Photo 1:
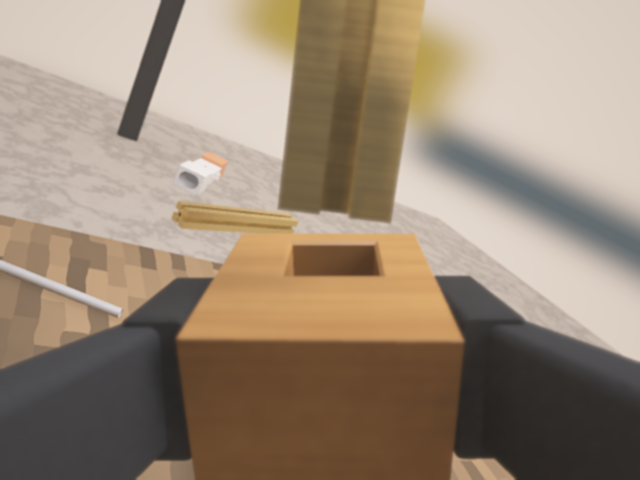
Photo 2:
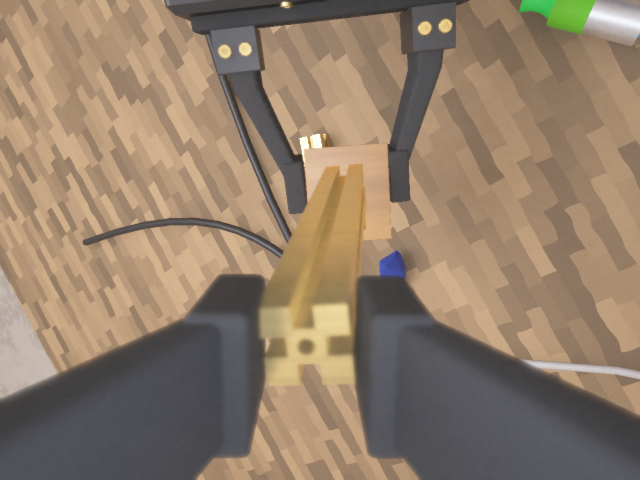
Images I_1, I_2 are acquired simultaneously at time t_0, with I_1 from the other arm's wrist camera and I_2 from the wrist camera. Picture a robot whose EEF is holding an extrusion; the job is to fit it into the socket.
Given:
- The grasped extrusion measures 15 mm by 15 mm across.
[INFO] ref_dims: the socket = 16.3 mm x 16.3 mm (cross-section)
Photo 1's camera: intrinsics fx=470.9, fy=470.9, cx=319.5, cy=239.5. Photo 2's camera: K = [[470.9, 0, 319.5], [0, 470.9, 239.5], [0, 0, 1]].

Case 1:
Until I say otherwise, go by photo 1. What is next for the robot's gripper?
Swing the extrusion's rear end 8° left and 9° towards the camera, pivoting on its tip. Move the extrusion 13.1 mm away from the camera. Then guide it straight in.
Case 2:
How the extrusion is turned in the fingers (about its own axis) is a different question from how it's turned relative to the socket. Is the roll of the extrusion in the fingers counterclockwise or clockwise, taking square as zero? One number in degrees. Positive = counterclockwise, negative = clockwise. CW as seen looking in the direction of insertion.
7
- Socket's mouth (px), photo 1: [332, 256]
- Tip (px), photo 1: [332, 209]
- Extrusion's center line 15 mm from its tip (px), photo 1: [346, 104]
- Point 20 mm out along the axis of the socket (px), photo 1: [331, 145]
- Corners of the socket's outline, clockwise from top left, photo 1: [292, 242], [374, 241], [380, 275], [282, 274]
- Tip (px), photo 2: [345, 183]
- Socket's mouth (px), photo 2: [346, 211]
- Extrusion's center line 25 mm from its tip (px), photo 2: [342, 198]
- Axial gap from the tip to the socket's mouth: 12.6 mm
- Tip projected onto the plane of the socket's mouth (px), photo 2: [343, 181]
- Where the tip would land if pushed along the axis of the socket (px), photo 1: [333, 287]
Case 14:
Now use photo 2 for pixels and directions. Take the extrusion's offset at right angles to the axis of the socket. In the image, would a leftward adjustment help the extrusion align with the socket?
No
